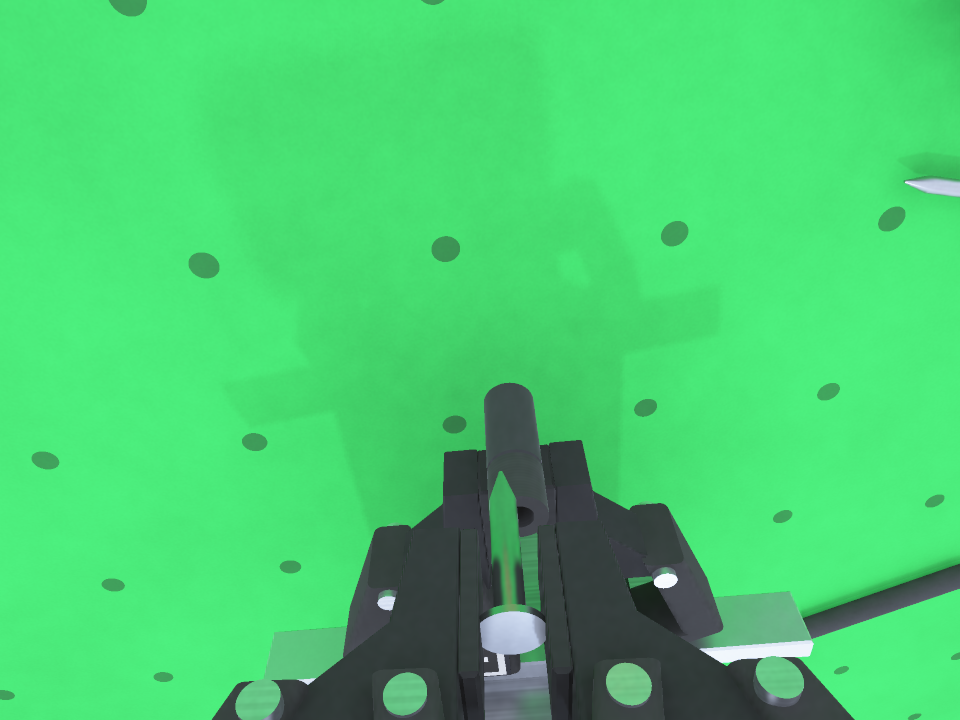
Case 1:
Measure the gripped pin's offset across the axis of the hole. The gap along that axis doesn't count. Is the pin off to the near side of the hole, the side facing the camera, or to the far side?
near
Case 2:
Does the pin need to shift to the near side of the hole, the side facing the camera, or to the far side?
far
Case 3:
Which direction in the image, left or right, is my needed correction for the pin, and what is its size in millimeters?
Right, 2.3 mm
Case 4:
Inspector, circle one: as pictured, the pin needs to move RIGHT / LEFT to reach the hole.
Right
